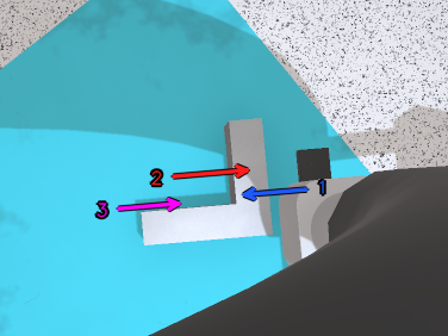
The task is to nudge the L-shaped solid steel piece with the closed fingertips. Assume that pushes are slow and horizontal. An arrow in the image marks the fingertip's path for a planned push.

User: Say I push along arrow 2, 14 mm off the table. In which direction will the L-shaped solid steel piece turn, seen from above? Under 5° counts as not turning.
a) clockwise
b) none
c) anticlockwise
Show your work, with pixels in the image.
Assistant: The push goes from [173, 176] to [246, 170].
In the image, it goes mostly right.
The center of mass is at [221, 198].
The push's line passes above the center of mass.
Pushing right, above the center of mass, turns it clockwise.
Answer: a
